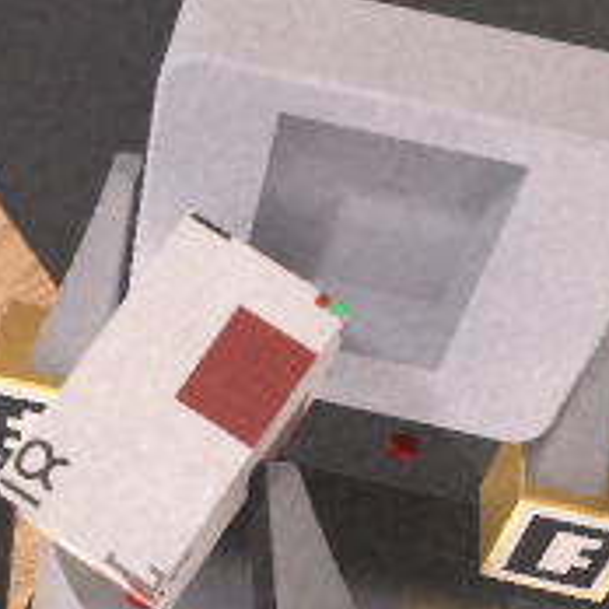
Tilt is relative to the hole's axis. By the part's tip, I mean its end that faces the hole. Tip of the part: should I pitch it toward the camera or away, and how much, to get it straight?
Away, 27°

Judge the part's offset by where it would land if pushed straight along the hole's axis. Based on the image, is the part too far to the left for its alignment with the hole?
Yes

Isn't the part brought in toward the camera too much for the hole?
Yes

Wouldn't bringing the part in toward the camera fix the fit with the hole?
No

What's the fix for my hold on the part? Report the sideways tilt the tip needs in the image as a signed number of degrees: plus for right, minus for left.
-25°
